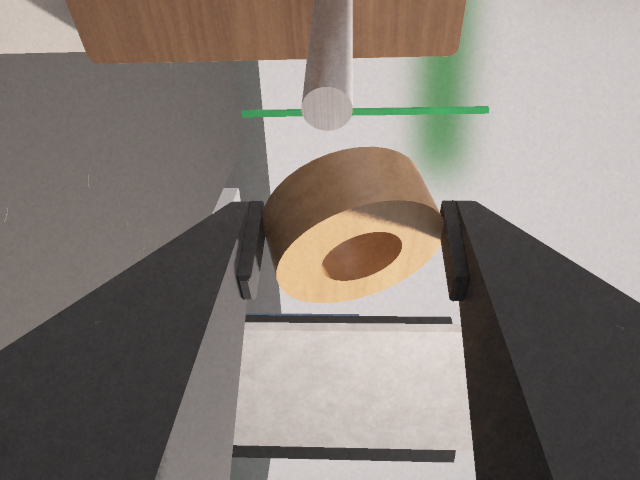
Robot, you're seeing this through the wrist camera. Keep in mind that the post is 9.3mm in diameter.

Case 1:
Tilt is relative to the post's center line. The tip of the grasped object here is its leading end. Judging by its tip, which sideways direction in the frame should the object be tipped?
Right
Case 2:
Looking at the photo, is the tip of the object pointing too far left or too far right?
It's pointing too far left.
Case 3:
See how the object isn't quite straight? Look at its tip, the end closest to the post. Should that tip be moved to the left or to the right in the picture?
Right
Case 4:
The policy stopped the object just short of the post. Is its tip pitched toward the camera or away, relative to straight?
Its tip is pitched toward the camera.
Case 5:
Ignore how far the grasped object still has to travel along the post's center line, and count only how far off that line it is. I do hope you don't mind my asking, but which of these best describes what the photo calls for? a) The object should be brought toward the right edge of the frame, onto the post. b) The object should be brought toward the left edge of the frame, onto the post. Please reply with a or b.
b
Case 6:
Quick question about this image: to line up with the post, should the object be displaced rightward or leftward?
It should be displaced leftward.
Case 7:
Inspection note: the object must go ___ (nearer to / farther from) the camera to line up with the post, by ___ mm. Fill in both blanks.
Nearer to, 0.8 mm
